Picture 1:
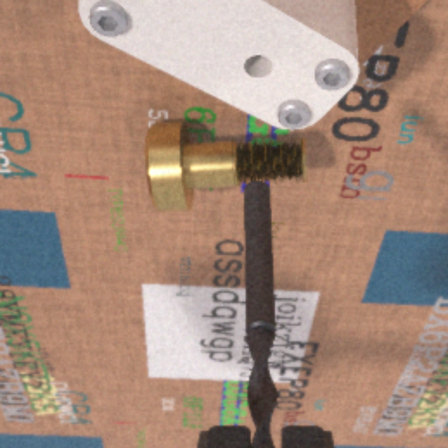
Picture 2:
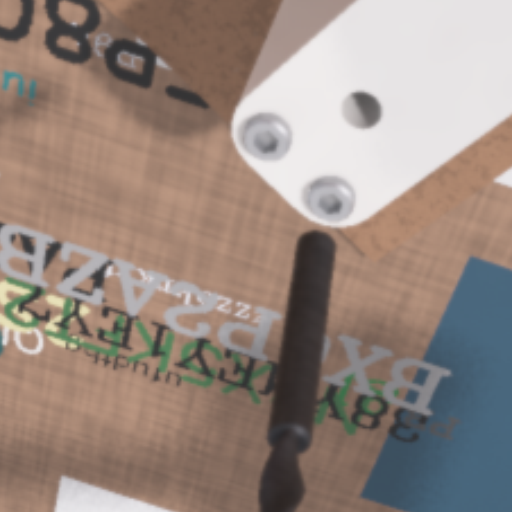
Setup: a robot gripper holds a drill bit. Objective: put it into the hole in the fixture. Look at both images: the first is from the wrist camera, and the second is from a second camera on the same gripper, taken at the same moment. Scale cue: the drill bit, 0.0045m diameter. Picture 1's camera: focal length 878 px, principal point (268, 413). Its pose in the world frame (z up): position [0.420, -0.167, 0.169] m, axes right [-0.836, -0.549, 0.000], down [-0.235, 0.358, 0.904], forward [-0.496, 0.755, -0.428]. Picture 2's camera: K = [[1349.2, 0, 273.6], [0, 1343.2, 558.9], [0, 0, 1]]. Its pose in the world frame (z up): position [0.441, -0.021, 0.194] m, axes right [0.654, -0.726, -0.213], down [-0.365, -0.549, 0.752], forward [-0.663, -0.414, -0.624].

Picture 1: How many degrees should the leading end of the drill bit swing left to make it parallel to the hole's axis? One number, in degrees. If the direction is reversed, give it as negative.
-1

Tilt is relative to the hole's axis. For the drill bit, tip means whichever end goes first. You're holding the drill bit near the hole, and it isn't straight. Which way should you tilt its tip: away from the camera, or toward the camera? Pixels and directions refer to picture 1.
toward

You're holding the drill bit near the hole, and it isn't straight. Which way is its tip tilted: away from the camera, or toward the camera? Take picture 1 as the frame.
away

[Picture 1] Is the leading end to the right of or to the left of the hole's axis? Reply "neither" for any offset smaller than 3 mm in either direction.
neither

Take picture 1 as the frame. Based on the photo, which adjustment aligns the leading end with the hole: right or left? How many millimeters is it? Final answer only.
0.1 mm right
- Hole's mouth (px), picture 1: (258, 66)
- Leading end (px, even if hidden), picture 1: (257, 188)
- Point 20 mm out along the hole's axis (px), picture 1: (257, 151)
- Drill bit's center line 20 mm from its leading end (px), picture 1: (259, 279)
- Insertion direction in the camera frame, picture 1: [0.00, -0.90, 0.43]
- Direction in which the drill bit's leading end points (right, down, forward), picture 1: [-0.03, -0.85, 0.52]
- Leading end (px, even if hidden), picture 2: (316, 243)
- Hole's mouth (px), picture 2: (361, 110)
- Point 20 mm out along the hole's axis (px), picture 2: (331, 203)
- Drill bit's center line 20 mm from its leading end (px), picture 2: (299, 368)
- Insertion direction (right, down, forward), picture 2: [0.21, -0.75, 0.62]
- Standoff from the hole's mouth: 28.0 mm
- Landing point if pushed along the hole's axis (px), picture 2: (359, 109)
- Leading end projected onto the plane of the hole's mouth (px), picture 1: (257, 67)

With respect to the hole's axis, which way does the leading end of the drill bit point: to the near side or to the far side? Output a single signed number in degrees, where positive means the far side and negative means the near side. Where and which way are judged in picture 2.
-1
